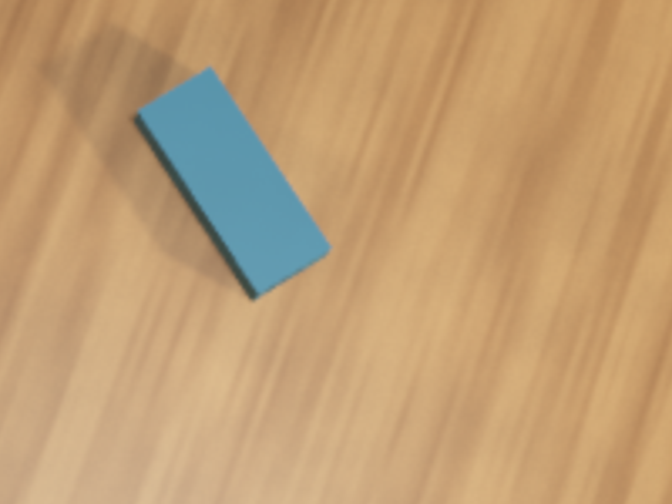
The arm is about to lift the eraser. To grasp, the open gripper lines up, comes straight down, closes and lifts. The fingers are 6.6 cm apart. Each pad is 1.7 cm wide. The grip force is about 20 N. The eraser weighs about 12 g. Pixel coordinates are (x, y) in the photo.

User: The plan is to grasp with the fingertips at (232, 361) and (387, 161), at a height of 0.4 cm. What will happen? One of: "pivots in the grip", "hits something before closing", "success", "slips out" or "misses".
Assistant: success
